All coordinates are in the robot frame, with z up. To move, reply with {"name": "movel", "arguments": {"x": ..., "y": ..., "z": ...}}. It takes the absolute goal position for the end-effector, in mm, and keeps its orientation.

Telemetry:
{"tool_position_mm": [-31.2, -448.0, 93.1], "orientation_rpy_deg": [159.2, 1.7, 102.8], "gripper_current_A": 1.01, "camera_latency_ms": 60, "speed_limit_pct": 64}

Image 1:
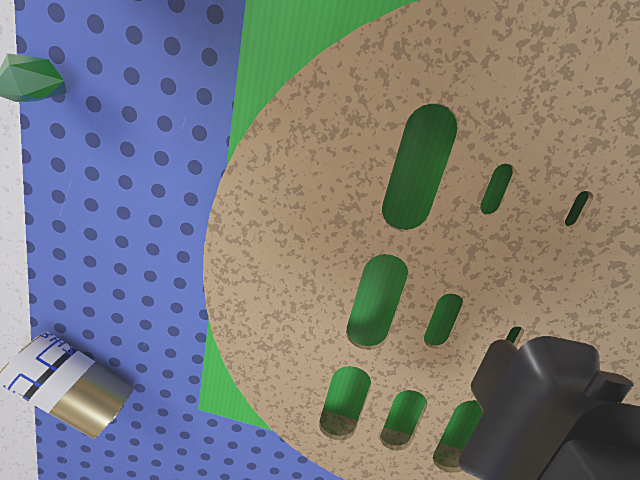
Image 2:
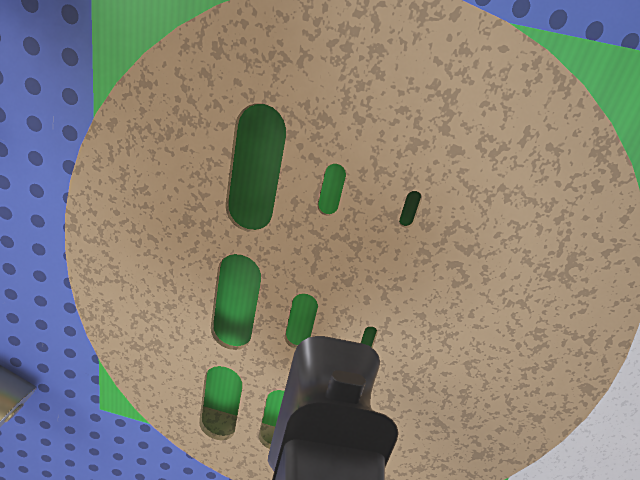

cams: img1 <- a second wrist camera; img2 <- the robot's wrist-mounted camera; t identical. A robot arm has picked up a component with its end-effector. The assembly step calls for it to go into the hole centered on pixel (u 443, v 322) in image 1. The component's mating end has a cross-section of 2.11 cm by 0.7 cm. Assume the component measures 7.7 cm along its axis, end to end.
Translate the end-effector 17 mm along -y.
{"name": "movel", "arguments": {"x": -31.2, "y": -465.0, "z": 93.1}}
